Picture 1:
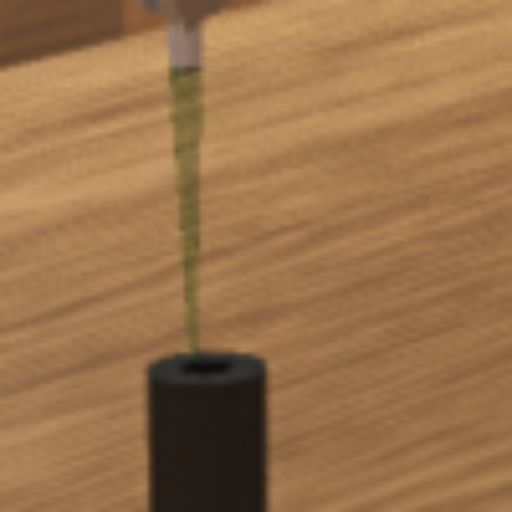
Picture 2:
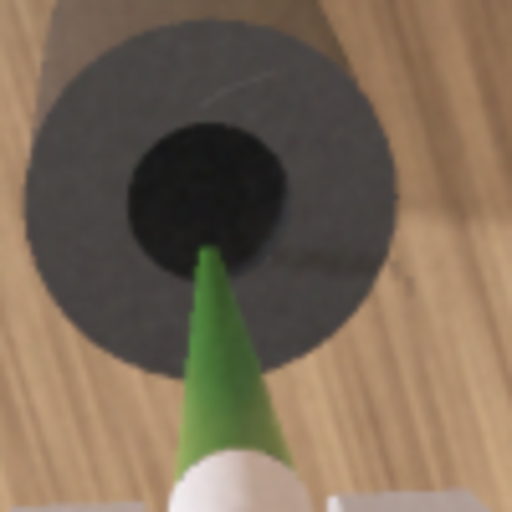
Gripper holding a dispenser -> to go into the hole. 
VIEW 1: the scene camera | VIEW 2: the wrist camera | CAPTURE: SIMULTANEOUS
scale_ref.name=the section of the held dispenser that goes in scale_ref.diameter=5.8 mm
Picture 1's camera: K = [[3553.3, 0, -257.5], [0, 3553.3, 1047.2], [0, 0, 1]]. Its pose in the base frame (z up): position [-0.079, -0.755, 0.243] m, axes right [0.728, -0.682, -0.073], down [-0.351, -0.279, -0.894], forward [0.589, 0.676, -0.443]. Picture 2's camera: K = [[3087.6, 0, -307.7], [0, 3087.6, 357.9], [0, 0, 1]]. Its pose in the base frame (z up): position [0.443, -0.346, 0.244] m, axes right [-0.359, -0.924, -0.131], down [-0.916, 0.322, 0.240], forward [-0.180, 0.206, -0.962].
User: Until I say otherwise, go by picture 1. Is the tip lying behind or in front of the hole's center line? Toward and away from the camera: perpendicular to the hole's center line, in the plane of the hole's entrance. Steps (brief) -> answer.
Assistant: Tip at (192, 358), hole at (206, 367)
Gap along the axis ≈ 2.2 mm
Pushed straight in, it lands at (192, 370)
Its miss has a component of 2.1 px toward the viewer
Scale that way ≈ 1.53 px/mm
Offset = 2.1 / 1.53 = 1.4 mm
Final answer: in front
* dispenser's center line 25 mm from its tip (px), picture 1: (189, 221)
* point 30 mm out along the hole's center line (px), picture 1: (203, 203)
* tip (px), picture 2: (209, 256)
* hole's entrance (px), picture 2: (209, 203)
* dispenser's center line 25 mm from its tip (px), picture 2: (221, 360)
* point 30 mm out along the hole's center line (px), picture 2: (226, 317)
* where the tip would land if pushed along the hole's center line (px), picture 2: (208, 249)
